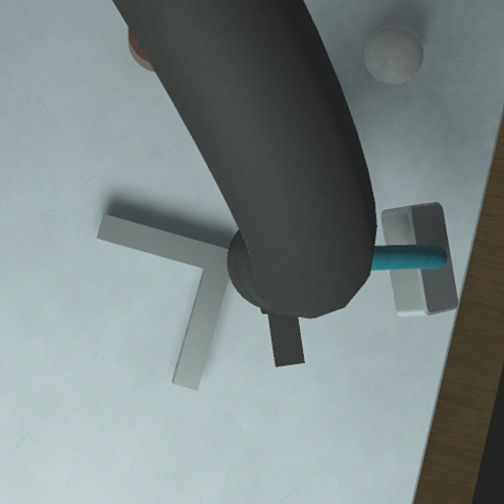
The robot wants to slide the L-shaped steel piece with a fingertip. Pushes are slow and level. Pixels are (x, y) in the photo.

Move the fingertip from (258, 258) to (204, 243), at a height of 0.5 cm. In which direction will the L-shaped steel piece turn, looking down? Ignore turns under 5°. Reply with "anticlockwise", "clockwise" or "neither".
anticlockwise
